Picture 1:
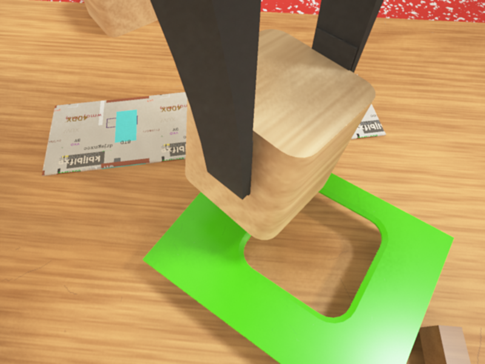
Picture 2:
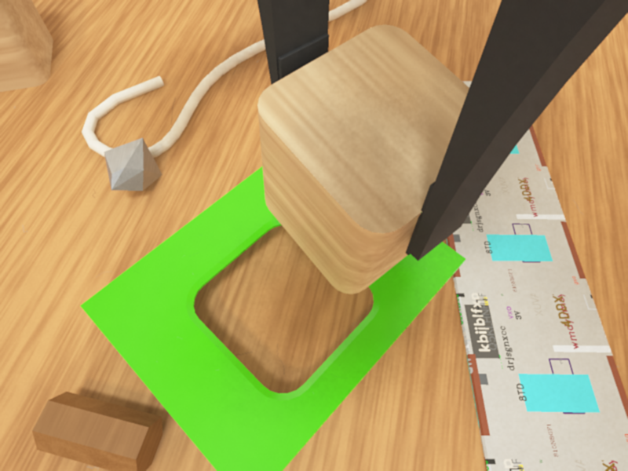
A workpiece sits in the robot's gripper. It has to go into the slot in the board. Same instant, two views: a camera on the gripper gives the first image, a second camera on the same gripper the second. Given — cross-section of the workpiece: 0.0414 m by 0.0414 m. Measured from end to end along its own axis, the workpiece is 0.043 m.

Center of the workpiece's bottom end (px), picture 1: (257, 174)
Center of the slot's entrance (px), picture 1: (314, 242)
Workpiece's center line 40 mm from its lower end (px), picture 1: (282, 90)
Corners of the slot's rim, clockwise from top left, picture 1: (293, 175), (389, 228), (340, 326), (235, 256)
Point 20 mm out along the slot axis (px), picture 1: (324, 220)
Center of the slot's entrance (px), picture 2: (283, 298)
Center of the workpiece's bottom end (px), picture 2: (354, 206)
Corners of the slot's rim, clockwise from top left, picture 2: (181, 300), (284, 214), (384, 296), (282, 405)
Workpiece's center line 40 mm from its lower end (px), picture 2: (381, 124)
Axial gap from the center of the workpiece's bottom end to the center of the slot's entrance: 21.5 mm
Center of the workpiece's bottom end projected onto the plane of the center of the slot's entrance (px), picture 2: (349, 243)
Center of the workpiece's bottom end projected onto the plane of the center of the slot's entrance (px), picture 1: (255, 201)
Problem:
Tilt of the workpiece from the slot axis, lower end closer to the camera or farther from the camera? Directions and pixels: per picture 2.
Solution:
Farther
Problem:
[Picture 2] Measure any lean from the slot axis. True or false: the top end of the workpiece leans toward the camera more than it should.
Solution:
True
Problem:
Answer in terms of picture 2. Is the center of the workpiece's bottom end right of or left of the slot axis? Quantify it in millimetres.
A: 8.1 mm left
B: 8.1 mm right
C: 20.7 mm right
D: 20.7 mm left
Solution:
C
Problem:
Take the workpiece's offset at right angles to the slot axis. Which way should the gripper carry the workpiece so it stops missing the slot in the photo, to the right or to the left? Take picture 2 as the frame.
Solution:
It should carry it to the left.
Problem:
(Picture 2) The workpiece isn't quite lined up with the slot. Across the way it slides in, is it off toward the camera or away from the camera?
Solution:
away
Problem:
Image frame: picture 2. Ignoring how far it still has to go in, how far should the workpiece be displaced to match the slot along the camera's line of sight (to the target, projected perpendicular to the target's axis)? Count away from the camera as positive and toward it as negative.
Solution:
-20.6 mm
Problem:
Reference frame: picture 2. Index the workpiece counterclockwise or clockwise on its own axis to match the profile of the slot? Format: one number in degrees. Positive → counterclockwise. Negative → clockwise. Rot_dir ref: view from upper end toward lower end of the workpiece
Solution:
7.5
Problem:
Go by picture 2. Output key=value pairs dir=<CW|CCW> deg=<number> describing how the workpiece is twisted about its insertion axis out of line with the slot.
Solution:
dir=CW deg=7.5
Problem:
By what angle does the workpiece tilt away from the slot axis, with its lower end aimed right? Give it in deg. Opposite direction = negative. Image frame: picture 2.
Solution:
-3.4
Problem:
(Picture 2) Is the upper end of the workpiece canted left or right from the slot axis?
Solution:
Right
